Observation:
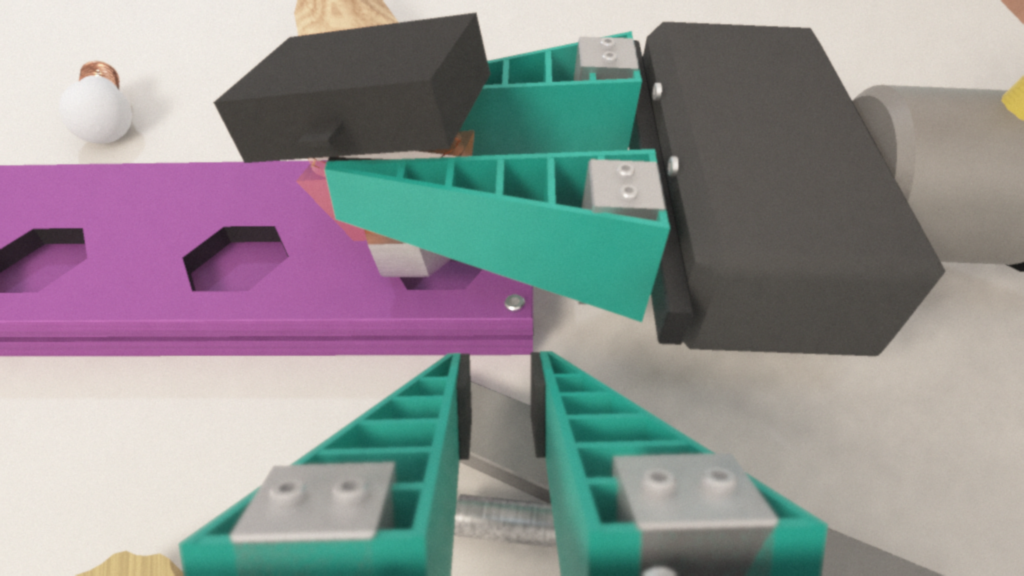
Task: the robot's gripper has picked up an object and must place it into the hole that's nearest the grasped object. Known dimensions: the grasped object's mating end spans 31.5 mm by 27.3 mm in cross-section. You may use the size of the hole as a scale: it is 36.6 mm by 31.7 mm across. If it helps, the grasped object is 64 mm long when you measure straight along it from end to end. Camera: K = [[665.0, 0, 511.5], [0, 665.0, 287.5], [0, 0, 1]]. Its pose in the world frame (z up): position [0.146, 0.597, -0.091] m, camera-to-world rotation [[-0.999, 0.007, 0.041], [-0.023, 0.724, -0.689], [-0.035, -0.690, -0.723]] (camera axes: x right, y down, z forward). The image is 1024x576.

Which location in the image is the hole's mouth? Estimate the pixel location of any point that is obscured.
(440,255)
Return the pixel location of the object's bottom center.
(419,250)
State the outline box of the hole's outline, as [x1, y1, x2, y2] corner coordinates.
[388, 223, 492, 290]
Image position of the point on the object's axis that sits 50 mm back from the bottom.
(367,104)
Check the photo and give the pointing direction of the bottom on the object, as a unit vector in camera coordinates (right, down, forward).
[0.19, 0.75, 0.63]
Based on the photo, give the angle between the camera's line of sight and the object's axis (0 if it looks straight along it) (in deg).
56.2 deg
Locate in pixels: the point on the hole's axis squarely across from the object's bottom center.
(438,237)
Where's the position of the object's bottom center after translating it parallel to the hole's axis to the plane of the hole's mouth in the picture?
(422,268)
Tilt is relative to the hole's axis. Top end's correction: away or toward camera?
toward
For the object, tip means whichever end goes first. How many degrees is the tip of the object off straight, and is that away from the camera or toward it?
7.9°, toward the camera
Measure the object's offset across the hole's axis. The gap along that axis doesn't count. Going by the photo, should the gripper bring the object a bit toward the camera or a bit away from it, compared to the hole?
A bit away from the camera, 4.9 mm.
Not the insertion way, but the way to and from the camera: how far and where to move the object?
4.9 mm farther from the camera
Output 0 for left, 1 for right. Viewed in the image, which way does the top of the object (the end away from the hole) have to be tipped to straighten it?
1
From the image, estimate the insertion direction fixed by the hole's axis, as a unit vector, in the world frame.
[0.00, 0.00, -1.00]
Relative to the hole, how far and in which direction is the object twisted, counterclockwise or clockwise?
It's twisted 10.4° clockwise.
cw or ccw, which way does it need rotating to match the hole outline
ccw
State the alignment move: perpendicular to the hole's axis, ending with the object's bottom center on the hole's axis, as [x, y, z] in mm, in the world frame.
[-5.2, -6.2, 0.0]
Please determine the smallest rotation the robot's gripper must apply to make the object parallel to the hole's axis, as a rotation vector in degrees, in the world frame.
[-6, -9, 0]
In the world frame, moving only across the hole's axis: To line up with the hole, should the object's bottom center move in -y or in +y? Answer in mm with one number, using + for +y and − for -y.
-6.2
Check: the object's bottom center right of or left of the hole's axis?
Left
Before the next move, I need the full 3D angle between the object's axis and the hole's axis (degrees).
11.1 deg
